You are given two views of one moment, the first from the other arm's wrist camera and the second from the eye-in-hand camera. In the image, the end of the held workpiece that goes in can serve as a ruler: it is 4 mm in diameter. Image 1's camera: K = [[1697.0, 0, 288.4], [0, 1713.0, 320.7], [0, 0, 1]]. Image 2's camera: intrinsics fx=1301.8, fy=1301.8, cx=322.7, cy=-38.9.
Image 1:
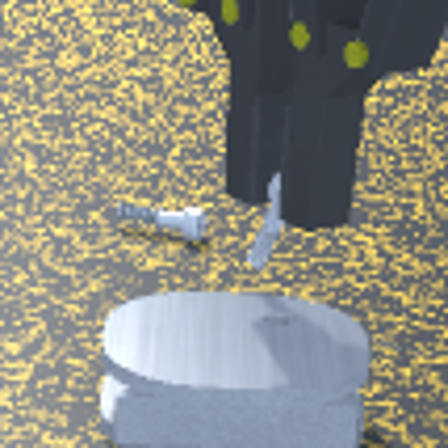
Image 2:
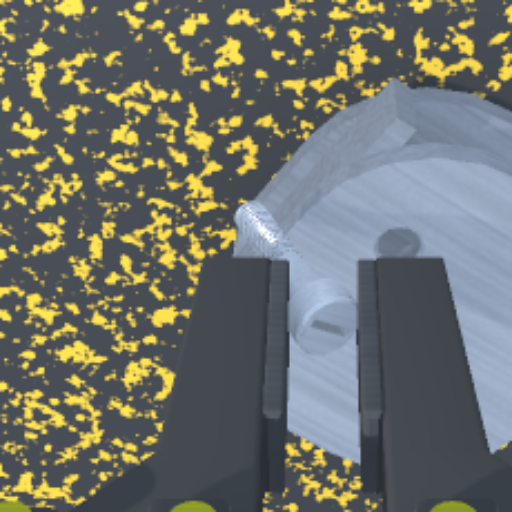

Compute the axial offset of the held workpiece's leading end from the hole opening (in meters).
0.004
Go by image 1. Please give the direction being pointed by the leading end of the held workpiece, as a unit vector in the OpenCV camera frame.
[-0.34, 0.68, 0.65]
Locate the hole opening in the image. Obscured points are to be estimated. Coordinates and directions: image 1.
(278, 318)
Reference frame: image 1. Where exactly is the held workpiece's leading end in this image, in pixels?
(255, 261)
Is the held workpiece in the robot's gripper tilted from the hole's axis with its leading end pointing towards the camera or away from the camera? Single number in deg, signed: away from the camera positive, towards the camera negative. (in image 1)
21
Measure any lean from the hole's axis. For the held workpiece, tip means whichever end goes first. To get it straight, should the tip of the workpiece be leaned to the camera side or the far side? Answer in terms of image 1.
Lean it 21° to the camera side.
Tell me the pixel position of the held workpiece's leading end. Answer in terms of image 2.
(249, 214)
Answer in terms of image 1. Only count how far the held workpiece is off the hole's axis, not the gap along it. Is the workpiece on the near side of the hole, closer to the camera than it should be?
No
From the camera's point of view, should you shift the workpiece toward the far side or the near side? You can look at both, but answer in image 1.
The near side
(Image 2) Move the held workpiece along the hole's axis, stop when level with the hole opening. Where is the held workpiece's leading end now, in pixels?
(251, 192)
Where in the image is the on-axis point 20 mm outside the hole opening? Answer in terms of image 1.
(285, 220)
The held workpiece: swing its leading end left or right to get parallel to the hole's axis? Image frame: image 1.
Right
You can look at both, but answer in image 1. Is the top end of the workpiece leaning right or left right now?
Right
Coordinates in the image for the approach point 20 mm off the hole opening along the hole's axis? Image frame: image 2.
(408, 363)
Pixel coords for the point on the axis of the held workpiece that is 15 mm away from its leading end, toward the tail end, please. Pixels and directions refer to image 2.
(303, 290)
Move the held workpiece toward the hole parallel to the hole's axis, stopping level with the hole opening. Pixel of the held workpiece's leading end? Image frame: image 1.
(254, 280)
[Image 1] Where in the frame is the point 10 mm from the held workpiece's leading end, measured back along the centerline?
(272, 226)
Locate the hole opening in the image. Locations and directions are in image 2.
(399, 247)
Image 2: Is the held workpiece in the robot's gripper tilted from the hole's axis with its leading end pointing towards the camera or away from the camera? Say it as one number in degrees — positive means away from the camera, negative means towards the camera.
0
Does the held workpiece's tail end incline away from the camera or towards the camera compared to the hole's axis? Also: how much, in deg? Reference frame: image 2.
0 degrees
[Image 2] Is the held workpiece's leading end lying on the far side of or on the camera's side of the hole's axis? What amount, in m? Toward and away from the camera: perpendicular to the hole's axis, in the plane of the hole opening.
0.008 m to the camera's side
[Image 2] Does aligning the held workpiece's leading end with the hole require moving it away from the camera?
Yes
